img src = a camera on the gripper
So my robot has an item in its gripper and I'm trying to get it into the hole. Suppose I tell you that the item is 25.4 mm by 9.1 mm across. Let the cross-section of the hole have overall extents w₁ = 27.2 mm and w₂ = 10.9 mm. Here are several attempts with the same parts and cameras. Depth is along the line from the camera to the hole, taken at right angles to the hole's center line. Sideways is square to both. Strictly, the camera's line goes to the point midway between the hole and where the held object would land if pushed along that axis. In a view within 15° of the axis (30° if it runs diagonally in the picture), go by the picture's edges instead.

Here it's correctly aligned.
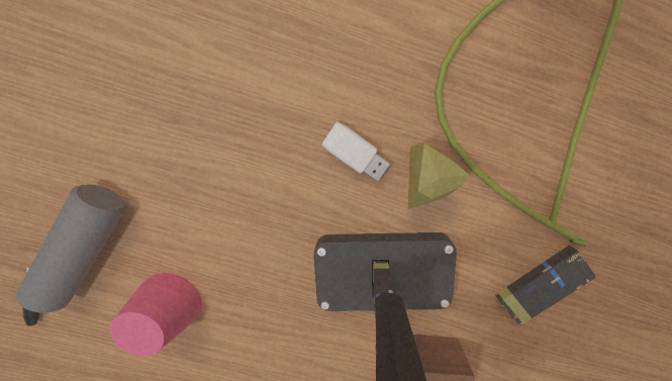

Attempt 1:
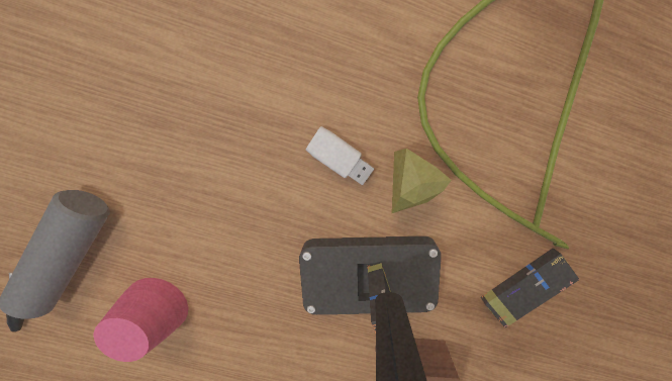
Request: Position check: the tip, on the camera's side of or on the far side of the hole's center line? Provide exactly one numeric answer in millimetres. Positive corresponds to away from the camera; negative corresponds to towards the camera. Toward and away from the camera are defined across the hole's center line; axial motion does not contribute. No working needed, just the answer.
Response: -0.9

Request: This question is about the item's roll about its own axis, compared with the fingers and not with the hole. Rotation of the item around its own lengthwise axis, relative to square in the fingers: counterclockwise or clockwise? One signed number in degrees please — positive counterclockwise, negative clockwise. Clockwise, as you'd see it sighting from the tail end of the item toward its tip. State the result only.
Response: +17

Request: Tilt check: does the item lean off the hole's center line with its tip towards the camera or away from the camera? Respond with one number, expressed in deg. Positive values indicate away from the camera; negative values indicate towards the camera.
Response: +1
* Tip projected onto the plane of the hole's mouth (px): [380, 280]
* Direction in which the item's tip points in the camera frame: [-0.01, -0.30, 0.95]

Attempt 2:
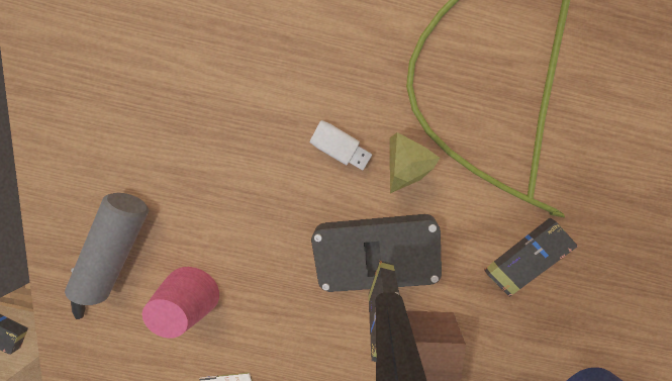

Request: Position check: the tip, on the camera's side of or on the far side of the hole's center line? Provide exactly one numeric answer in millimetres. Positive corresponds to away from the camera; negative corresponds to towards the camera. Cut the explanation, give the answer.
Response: +2.5

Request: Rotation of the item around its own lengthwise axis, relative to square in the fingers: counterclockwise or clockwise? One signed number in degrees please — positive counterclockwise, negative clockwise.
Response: -17

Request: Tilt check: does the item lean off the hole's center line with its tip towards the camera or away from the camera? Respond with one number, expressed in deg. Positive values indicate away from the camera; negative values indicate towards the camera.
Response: 0
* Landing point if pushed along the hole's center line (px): [379, 262]
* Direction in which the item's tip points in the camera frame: [0.00, -0.32, 0.95]

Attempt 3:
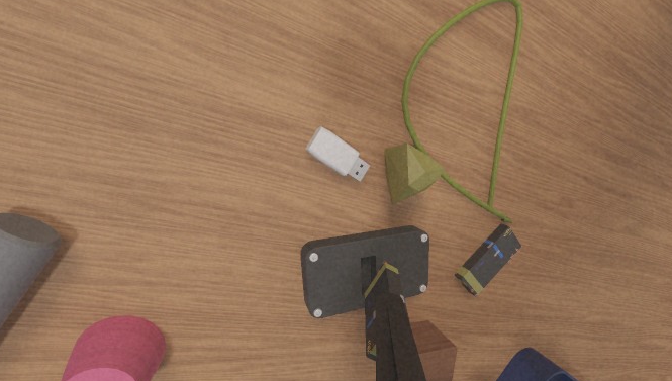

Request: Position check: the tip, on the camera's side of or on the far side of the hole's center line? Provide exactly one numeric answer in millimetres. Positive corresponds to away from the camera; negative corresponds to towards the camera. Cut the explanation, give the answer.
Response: +0.6

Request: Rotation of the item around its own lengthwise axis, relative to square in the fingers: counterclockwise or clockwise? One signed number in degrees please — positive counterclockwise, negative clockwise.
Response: -31

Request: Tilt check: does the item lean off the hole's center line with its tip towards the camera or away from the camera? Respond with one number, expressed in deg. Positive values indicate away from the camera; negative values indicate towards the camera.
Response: +12
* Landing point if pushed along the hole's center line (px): [373, 271]
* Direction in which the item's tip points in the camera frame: [0.00, -0.32, 0.95]
